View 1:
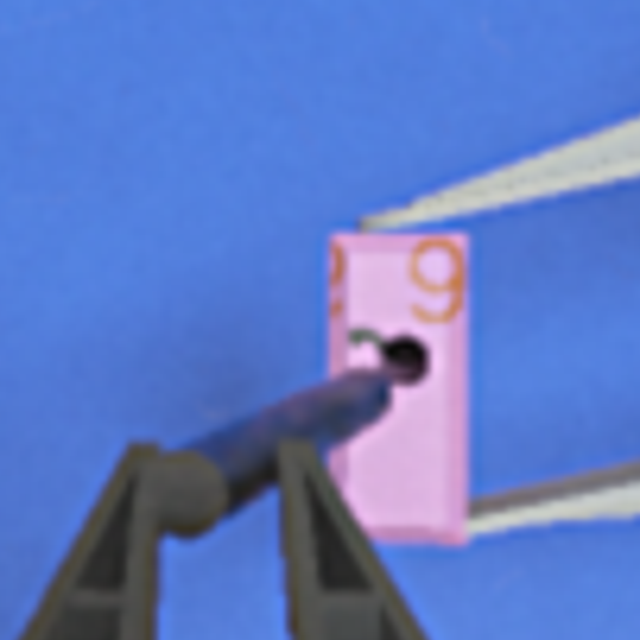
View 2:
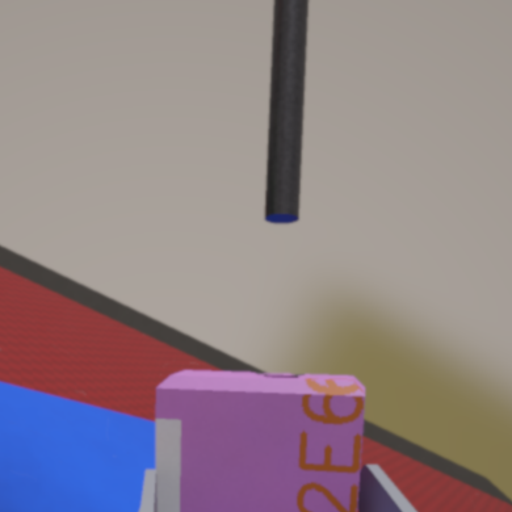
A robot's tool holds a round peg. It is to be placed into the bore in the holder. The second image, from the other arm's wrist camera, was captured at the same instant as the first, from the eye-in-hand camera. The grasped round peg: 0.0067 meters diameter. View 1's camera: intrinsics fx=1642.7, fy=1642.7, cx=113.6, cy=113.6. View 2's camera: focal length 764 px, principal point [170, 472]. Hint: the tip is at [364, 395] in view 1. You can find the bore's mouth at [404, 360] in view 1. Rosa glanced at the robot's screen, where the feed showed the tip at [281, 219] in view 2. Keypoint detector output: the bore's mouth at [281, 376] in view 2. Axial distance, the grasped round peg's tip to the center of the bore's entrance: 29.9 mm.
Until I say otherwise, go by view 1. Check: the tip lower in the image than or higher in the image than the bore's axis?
Lower
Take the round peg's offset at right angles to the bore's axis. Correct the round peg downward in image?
No
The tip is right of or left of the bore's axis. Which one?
Left
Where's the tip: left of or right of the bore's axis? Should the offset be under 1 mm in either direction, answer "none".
Left
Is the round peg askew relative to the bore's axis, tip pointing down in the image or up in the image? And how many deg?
0.8° up
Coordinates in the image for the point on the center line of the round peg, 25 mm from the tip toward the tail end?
[312, 423]
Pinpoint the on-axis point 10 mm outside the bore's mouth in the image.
[404, 367]
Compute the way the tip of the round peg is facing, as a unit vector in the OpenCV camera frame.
[0.34, 0.05, 0.94]
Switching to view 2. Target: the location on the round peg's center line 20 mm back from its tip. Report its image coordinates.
[286, 113]
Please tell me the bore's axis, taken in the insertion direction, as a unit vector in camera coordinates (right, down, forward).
[-0.01, 0.98, 0.21]
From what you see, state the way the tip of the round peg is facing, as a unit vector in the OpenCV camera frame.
[-0.04, 1.00, 0.04]
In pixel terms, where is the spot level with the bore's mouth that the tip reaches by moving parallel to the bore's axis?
[275, 374]
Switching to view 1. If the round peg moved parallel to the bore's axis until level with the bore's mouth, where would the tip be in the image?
[370, 372]
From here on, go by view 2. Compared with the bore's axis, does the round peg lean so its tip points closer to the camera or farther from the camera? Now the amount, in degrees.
10.0° closer
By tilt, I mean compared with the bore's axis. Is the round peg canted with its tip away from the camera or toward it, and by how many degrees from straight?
Tip toward the camera, 10.0°
